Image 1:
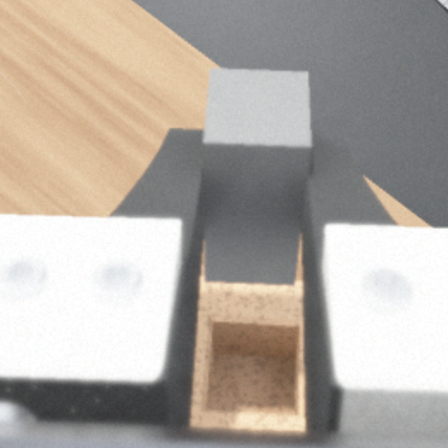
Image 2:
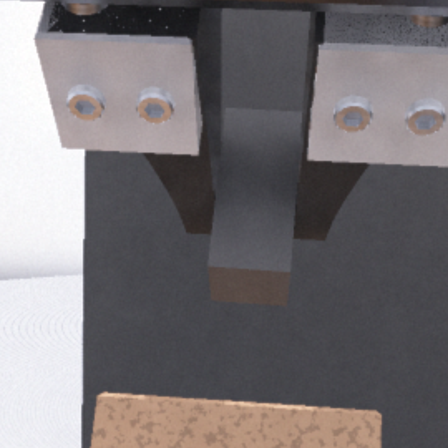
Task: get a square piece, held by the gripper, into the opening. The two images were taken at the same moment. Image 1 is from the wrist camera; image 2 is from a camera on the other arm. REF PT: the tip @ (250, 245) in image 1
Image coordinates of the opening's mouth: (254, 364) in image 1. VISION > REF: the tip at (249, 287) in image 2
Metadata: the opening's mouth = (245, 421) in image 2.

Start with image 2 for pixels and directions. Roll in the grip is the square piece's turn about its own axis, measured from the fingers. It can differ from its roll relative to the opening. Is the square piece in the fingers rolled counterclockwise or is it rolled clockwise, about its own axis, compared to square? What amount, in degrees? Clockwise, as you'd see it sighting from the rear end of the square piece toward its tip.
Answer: 0°

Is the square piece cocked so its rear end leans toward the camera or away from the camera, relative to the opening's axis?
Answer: away

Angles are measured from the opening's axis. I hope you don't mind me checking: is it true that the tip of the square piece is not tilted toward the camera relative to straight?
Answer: No

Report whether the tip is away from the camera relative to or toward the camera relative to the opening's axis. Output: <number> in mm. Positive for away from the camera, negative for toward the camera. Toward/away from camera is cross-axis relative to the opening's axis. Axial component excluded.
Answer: 7

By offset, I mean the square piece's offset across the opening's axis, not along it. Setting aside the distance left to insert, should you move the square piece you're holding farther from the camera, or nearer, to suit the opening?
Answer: Nearer

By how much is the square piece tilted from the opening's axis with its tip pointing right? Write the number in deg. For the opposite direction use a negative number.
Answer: -1
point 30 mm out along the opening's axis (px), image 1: (259, 260)
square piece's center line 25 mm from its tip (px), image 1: (257, 123)
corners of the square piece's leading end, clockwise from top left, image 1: (209, 208), (293, 211), (294, 286), (204, 282)
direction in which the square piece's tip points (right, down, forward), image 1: [-0.03, 0.76, 0.65]
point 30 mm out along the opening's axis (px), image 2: (260, 225)
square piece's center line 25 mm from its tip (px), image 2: (262, 149)
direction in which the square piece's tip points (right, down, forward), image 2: [-0.10, 0.94, -0.32]
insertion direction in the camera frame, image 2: [-0.09, 0.96, -0.26]
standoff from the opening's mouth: 23 mm
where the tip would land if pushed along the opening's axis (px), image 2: (237, 430)
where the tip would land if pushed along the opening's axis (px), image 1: (247, 323)

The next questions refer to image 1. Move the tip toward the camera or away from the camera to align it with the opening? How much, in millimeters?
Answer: toward, 7 mm

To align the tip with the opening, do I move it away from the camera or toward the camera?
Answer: toward
